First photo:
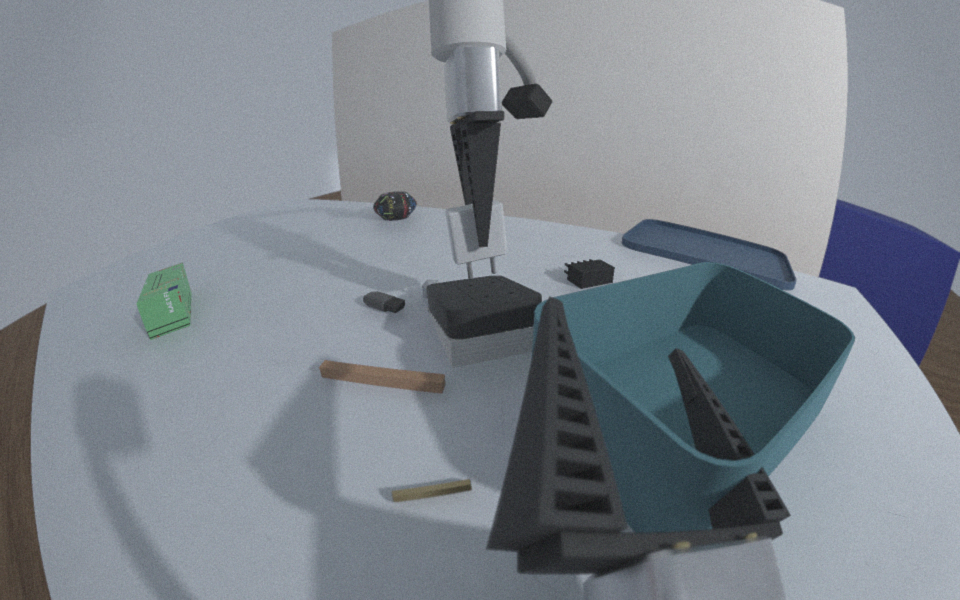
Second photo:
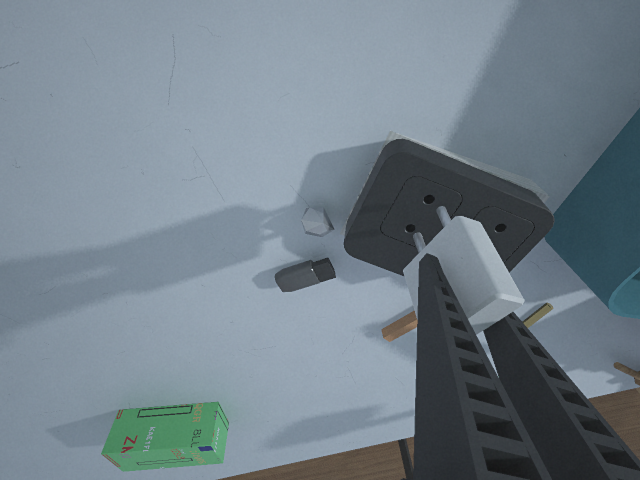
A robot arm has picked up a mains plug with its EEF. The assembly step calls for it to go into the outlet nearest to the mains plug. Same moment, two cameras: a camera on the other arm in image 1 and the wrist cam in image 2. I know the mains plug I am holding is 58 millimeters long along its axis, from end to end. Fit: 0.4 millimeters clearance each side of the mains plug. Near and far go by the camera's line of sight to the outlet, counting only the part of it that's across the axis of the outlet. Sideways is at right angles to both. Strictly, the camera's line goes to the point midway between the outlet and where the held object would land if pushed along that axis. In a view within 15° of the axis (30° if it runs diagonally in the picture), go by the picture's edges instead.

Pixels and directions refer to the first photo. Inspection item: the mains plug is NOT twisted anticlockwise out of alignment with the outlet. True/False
True

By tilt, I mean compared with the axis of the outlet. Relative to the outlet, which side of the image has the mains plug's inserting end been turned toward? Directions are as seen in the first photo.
Right

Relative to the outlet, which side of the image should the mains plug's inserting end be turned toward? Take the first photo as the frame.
Left

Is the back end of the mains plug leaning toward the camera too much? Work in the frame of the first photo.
Yes

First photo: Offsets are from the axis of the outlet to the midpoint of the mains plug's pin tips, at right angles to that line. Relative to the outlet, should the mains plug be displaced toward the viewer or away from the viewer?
Away from the viewer

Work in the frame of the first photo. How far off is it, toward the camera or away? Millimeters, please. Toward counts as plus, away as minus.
+2.6 mm

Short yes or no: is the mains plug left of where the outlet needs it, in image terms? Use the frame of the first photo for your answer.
No

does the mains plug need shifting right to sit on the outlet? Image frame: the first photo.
no

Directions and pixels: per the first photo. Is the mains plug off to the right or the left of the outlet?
It's off to the right.
